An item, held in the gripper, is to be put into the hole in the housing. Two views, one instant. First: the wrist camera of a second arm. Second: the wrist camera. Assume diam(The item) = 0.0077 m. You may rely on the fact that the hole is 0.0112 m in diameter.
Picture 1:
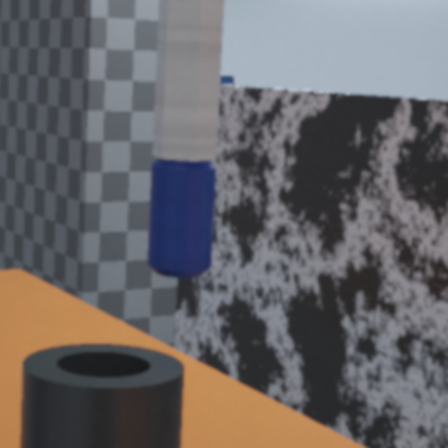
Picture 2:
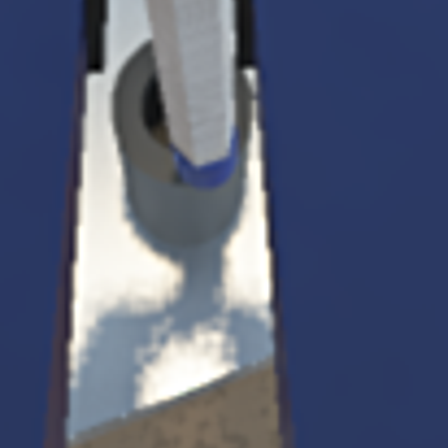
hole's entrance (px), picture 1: [103, 364]
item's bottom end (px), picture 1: [178, 272]
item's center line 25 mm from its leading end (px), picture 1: [188, 62]
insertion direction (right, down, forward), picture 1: [-0.04, 0.99, 0.12]
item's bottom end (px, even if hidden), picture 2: [206, 157]
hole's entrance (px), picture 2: [182, 105]
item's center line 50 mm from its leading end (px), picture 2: [194, 48]
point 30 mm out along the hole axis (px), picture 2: [179, 43]
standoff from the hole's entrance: 10.8 mm
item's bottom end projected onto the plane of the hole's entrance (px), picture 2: [205, 174]
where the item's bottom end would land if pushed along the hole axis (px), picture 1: [175, 360]
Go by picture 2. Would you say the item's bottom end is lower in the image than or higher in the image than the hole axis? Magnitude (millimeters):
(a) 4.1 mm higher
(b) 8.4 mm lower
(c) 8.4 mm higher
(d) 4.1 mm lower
b
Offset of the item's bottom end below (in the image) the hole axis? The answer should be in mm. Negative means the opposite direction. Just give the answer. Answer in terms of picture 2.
8.4
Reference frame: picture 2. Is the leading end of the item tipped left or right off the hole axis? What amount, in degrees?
right, 1.5 deg
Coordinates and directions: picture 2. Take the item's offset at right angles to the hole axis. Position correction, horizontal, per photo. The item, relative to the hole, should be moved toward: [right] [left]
Left
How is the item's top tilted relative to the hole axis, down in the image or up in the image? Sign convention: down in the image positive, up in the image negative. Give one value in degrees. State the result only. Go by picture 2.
0.2
